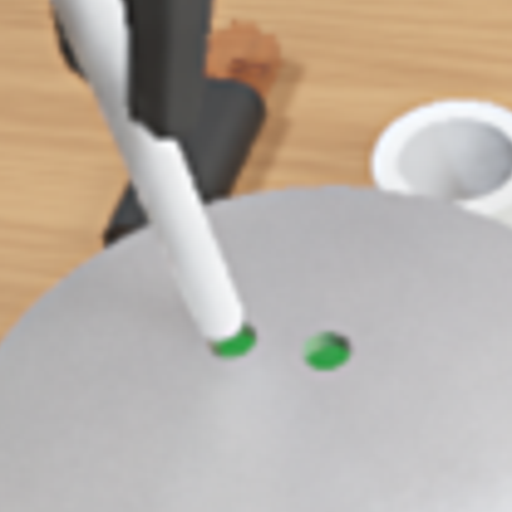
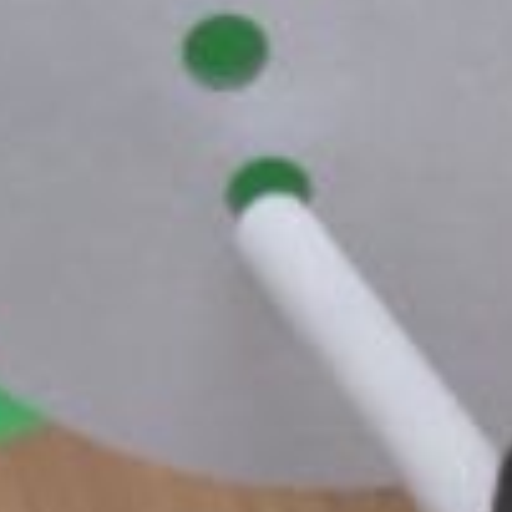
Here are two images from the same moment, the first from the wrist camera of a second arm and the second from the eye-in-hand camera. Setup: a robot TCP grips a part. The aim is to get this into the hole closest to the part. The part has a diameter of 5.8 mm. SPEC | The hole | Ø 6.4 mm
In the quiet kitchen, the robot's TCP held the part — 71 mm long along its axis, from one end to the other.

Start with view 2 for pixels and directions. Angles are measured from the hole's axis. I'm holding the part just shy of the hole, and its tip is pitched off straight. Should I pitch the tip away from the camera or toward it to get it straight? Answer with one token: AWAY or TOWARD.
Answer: TOWARD
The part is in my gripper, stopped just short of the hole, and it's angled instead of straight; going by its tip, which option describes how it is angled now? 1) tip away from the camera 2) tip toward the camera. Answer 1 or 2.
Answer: 1
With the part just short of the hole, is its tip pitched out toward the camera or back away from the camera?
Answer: Back away from the camera
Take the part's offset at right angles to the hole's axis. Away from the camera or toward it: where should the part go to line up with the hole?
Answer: Toward it
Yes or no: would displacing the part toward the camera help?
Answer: Yes
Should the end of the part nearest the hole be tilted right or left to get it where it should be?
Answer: right
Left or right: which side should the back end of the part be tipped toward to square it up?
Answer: Left
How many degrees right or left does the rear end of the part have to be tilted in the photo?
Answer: 12.0° left.
